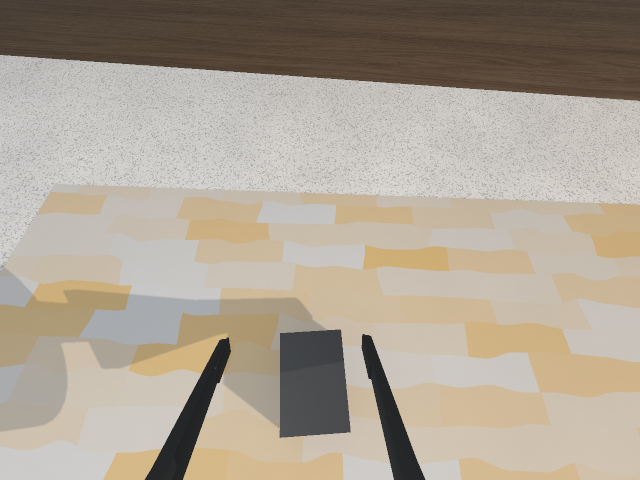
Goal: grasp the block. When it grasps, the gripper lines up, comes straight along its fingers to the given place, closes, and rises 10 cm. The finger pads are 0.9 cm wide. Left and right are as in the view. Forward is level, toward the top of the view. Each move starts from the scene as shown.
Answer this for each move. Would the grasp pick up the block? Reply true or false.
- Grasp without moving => true
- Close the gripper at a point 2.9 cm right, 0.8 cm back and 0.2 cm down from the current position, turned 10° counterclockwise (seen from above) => false
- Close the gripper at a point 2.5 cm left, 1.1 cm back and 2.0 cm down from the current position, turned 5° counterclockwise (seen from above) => false
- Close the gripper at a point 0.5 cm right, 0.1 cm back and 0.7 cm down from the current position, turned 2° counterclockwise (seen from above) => true
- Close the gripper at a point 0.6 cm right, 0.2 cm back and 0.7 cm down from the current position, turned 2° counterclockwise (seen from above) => true
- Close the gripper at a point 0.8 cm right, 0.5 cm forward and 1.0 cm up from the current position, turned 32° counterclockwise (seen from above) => false
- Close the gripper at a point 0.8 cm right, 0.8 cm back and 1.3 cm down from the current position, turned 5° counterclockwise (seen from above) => true
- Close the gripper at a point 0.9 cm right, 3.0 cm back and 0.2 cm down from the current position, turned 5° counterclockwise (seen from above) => true
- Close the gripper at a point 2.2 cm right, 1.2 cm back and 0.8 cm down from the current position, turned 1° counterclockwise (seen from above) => true
